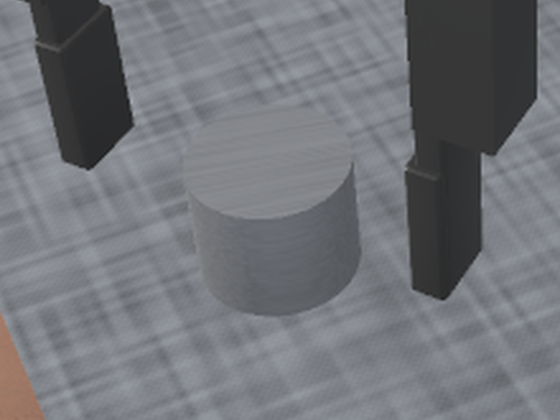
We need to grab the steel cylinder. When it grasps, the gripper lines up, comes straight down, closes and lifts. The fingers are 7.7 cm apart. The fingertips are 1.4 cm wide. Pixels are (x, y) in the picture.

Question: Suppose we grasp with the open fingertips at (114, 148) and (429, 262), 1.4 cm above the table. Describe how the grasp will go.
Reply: It's held firmly, and lifts cleanly.
